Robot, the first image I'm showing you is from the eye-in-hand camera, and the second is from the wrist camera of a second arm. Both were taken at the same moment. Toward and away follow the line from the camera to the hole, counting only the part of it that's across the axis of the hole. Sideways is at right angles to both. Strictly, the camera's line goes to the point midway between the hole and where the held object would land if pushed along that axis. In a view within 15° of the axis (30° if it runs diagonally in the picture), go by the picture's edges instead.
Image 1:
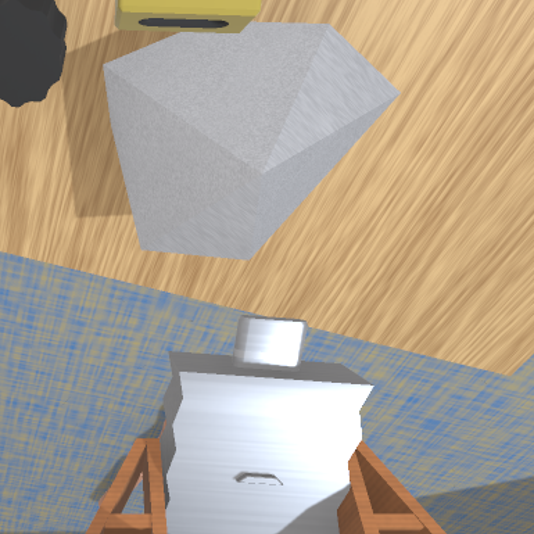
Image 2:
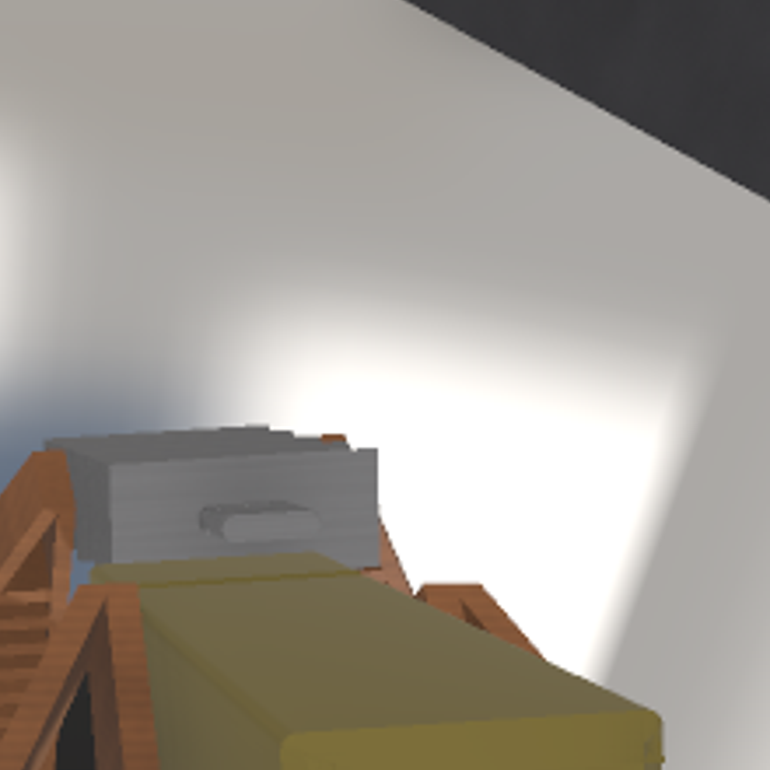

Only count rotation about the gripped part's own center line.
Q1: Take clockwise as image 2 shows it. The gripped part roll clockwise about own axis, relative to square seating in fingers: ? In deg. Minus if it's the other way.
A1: 0

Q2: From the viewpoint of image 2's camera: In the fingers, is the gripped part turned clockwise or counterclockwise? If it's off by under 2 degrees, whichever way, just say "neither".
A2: neither
